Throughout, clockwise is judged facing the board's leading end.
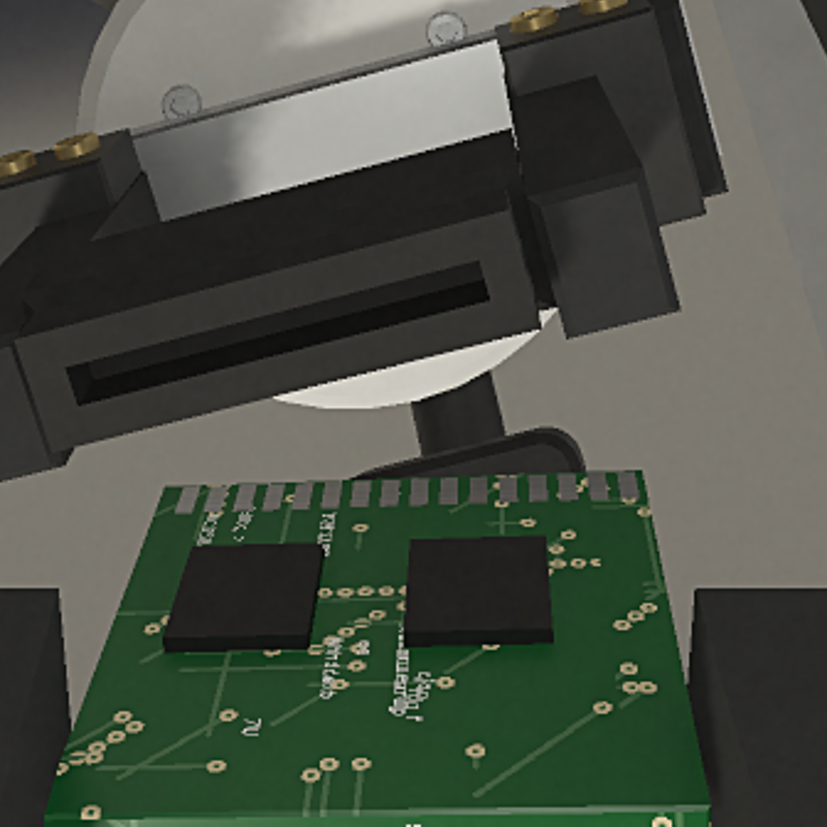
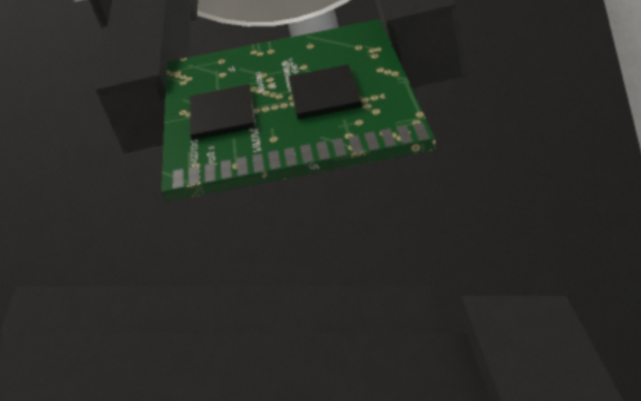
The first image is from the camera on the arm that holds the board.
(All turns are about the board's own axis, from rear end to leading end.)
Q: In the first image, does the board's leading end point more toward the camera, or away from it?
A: Away
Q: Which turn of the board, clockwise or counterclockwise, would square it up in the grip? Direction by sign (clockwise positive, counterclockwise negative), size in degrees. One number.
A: -4
